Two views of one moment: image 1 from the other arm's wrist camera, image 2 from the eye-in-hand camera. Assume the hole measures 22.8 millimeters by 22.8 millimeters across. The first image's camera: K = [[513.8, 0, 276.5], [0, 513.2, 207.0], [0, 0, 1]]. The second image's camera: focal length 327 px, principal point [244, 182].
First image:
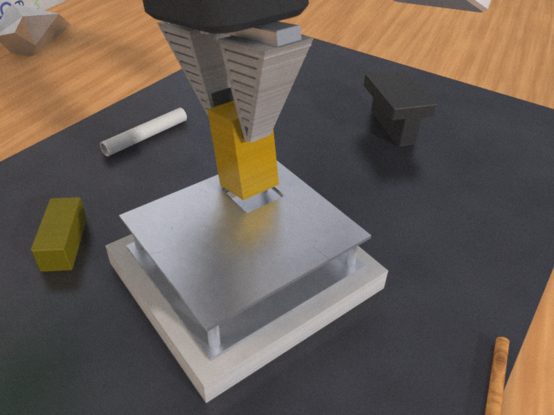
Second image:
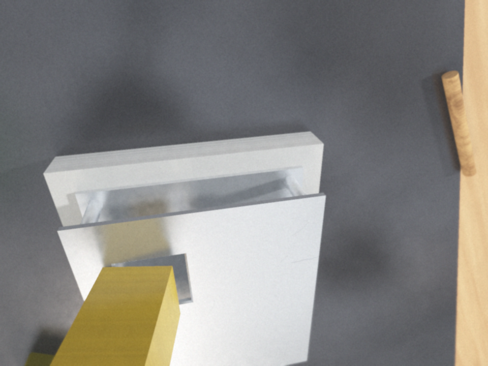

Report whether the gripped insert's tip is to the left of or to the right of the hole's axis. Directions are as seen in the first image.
Left

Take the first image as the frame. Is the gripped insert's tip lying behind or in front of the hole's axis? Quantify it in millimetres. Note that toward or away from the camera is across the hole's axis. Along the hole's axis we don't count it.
3.3 mm behind

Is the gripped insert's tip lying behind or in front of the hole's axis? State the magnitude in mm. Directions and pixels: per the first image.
3.3 mm behind

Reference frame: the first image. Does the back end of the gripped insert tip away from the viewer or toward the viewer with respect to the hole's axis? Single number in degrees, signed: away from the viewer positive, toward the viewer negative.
10

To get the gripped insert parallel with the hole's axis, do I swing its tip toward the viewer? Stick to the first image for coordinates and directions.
No

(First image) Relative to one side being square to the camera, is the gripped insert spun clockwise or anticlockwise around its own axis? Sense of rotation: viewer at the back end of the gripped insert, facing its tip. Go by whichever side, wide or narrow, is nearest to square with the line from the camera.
Anticlockwise

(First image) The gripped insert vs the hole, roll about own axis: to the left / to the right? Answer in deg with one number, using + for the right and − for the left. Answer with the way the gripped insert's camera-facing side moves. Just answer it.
0

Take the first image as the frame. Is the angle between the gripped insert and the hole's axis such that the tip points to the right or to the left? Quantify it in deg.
6° right

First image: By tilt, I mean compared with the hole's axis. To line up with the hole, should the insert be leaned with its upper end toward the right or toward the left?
Its upper end should be leaned toward the right.
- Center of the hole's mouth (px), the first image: [253, 192]
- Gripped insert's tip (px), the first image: [249, 184]
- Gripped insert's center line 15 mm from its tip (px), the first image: [245, 159]
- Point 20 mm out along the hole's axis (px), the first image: [252, 161]
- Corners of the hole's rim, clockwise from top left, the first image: [223, 189], [258, 174], [283, 195], [247, 212]
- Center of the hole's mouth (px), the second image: [155, 284]
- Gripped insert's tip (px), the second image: [143, 291]
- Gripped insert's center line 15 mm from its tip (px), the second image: [129, 330]
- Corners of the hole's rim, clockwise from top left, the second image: [113, 265], [184, 254], [191, 301], [127, 312]
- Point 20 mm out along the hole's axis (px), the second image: [152, 335]
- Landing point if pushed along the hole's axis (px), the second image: [144, 285]
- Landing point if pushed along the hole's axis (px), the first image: [249, 188]
